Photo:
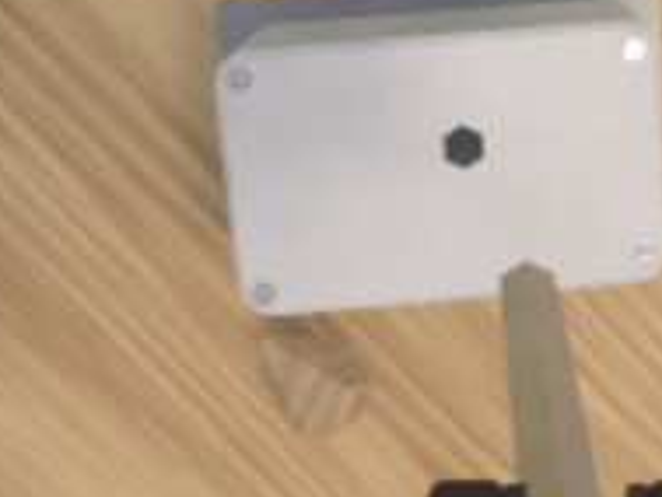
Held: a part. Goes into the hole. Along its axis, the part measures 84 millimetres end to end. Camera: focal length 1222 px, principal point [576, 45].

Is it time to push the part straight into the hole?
No. Tilt the part's rear end 3° up in the image, pivoting on its tip. Turn it 4° counterclockwise, as seen from its rear end. Shift the part 10.1 mm left and 4.2 mm up in the image. Then guide it straight in.
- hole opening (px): [463, 147]
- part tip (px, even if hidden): [526, 287]
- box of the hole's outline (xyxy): [441, 125, 484, 169]
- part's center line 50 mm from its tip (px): [555, 475]
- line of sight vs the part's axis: 24°
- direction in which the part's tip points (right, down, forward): [-0.10, -0.21, 0.97]
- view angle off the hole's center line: 14°
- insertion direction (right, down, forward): [-0.08, -0.17, 0.98]
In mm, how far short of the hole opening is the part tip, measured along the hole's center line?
Hard to tell from nearly end-on: roughly 59 to 84 mm. A side view would settle it.
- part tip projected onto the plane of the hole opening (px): [513, 166]
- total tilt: 3°
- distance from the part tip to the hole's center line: 10.9 mm
